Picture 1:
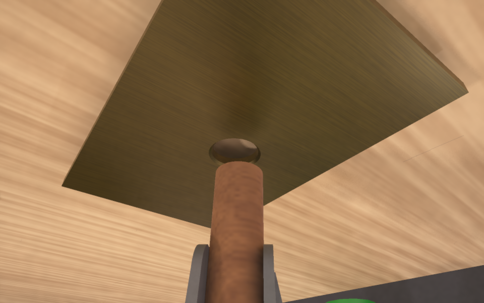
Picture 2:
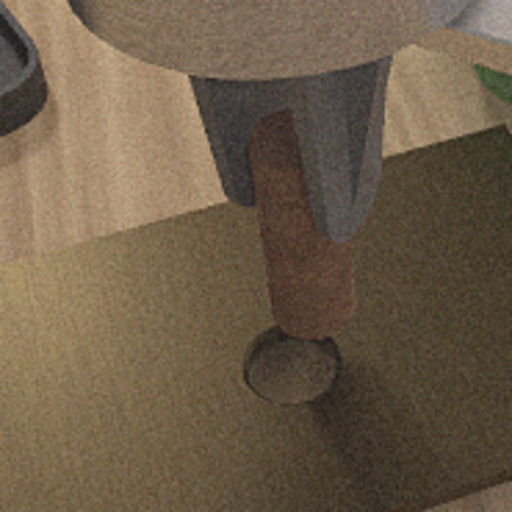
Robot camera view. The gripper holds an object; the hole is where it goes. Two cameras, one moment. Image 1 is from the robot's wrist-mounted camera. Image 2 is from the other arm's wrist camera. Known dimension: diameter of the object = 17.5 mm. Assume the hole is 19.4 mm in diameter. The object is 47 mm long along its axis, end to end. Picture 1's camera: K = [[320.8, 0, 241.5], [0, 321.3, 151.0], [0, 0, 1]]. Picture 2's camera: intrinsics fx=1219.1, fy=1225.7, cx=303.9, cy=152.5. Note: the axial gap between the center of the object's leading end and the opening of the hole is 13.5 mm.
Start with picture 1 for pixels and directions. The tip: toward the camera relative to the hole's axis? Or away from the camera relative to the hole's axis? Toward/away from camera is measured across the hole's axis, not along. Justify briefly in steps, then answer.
Picture 1: tip at (239, 174), hole at (234, 154)
Picture 2: tip at (313, 306), hole at (291, 362)
Let g be the gap along the axis, d the offset away from picture 1's camera, and s the offset to the right in picture 1
s ≈ 2.0 mm
In picture 1 it looks 7.4 mm out along the axis: 0.82 g + 0.57 d - 0.01 s = 7.4
In picture 2 it looks 10.8 mm out along the axis: 0.61 g - 0.57 d - 0.55 s = 10.8
Solving: g = 13.5 mm, d = -6.4 mm
So: toward
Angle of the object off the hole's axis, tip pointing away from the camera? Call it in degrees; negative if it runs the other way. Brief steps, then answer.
Tip at (239, 174)
30 mm back along its center line: (236, 255)
If it were straight, that would be at (237, 255)
The difference has a component of 0.1 px toward the camera
At about 1.0 px/mm, that's 0.1 / 1.0 = 0.1 mm
Its back end leans asin(0.1 / 30) = 0° that way
So: 0
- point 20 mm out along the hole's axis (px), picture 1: (233, 197)
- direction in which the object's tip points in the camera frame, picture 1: [0.03, -0.81, 0.58]
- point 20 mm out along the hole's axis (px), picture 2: (284, 301)
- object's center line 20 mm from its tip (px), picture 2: (306, 240)
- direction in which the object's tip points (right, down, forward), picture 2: [0.07, 0.74, 0.67]
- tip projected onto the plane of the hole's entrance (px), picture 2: (317, 347)
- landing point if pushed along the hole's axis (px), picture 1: (240, 145)
